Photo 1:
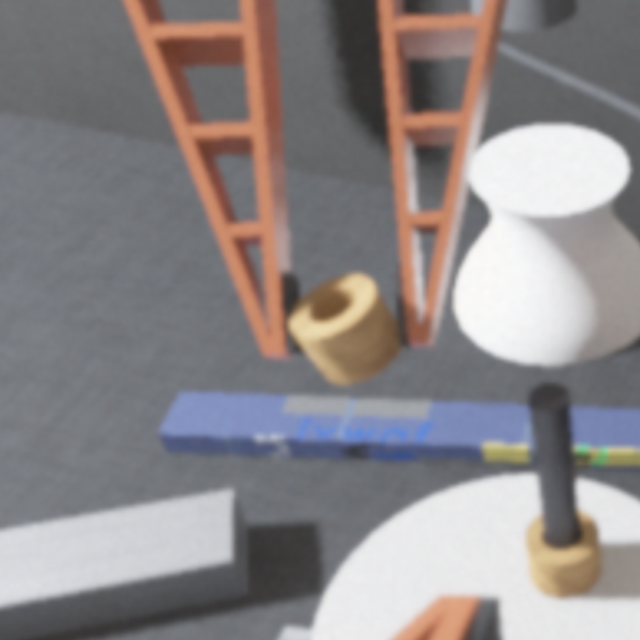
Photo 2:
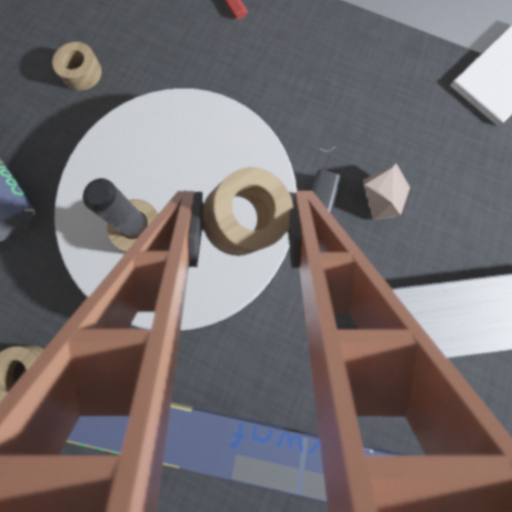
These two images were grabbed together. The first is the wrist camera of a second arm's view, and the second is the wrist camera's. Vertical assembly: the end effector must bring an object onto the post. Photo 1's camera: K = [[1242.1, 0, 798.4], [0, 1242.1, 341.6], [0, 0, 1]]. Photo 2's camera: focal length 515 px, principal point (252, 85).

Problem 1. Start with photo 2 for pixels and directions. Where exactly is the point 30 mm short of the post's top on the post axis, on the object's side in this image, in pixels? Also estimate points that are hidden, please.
(64, 163)

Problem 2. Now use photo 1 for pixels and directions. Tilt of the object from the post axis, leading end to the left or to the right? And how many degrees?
right, 17°

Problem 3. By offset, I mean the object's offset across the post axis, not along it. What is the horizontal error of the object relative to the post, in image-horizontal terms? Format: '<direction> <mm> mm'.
left 38.6 mm

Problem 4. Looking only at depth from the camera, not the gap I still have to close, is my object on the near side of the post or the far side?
It's on the far side.

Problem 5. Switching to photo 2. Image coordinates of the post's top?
(97, 193)

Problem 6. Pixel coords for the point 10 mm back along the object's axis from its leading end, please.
(248, 210)

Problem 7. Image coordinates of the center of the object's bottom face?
(236, 217)

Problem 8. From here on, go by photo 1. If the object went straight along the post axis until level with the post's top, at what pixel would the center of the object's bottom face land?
(371, 382)

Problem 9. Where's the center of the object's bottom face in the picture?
(364, 352)

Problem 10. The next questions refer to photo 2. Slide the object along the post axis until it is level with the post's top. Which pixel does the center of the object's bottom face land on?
(237, 223)

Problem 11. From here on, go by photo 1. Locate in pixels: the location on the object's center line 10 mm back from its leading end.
(343, 321)

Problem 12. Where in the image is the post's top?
(548, 392)

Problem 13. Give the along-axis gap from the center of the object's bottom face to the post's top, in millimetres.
9.3 mm

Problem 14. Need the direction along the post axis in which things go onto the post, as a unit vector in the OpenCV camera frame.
[-0.07, 0.74, 0.67]

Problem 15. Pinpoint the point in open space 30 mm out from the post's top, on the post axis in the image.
(538, 292)

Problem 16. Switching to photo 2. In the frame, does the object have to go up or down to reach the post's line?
It has to go up in the frame.

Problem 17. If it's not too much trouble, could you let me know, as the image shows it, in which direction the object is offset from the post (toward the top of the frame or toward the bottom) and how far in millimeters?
Toward the bottom of the frame, 8.5 mm
